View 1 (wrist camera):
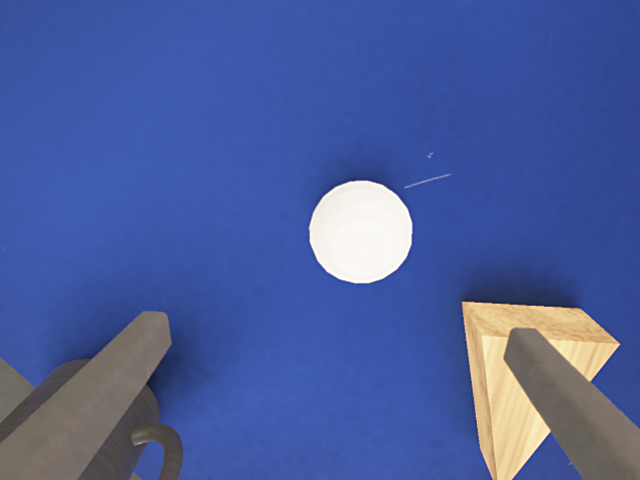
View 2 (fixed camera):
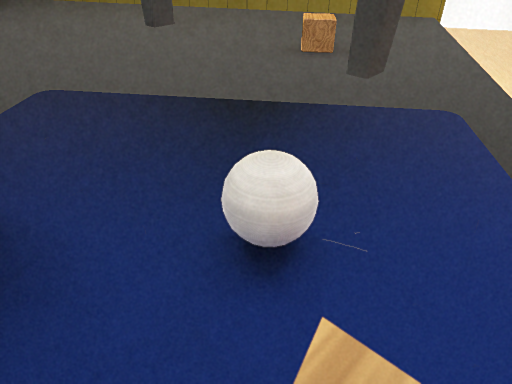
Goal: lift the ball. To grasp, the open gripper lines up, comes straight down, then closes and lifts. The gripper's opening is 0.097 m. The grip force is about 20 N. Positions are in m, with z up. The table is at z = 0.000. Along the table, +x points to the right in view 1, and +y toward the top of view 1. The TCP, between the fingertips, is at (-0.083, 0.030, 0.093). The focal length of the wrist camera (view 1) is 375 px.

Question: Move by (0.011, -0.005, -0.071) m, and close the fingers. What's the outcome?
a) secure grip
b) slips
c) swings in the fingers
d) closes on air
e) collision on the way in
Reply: a

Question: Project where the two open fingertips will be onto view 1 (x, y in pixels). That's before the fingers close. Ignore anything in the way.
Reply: (255, 248) and (463, 256)

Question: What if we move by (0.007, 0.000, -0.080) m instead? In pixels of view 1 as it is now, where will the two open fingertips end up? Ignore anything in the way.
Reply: (250, 232) and (451, 240)

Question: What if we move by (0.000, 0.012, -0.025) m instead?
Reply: (193, 256) and (481, 267)

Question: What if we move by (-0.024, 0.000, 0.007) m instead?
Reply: (73, 343) and (427, 359)

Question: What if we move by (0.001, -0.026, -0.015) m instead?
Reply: (201, 366) and (478, 379)

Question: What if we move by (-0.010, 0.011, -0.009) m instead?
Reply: (144, 280) and (465, 294)

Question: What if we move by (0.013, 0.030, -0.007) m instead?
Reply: (209, 223) and (562, 237)

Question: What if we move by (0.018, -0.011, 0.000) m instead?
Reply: (232, 361) and (559, 376)
